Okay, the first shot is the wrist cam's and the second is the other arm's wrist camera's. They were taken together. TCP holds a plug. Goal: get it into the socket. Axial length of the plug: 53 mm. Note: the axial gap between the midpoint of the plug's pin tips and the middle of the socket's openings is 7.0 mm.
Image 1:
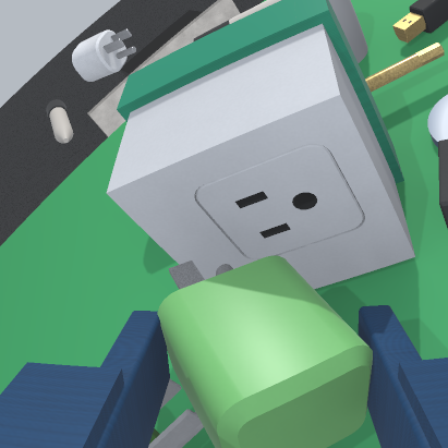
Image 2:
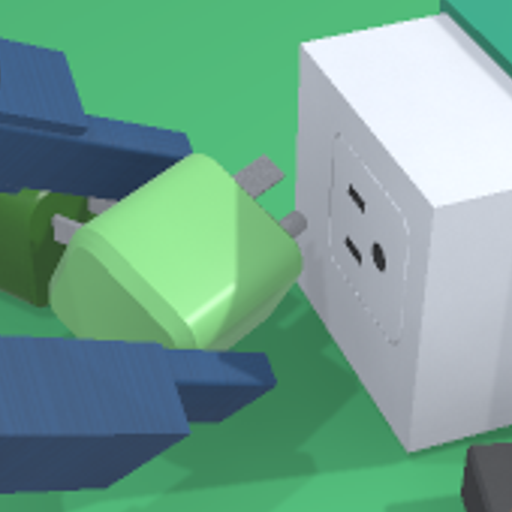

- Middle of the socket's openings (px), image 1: [282, 209]
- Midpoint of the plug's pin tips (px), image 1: [202, 278]
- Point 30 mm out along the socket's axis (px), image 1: [289, 316]
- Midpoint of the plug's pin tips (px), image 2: [280, 200]
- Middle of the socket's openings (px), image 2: [365, 239]
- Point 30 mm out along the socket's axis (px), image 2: [221, 274]
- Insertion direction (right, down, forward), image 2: [0.95, -0.23, 0.21]
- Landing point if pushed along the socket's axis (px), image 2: [310, 193]
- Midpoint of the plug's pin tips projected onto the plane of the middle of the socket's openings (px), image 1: [204, 257]
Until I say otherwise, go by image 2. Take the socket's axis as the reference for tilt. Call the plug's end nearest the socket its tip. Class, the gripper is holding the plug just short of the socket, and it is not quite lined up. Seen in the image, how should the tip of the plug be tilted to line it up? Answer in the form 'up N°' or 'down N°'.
down 18°
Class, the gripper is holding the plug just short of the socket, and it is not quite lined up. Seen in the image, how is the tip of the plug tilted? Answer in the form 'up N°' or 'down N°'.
up 18°
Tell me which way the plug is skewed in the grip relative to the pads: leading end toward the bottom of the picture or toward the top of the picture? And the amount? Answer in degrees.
27° up
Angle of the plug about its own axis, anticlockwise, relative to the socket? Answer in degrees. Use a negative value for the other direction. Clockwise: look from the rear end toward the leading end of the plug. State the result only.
-26
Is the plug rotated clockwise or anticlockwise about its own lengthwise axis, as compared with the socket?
Clockwise
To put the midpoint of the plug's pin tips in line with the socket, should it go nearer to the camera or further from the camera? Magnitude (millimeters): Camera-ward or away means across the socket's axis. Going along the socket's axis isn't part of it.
25 mm nearer
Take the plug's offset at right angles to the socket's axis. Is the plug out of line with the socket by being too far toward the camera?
No
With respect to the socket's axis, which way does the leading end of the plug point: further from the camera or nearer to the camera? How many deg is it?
25° further
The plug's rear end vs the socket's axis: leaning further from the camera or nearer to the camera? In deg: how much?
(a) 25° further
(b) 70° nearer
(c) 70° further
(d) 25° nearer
d
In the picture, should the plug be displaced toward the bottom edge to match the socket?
Yes
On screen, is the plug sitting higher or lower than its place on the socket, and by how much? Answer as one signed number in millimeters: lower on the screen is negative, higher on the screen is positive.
+12 mm
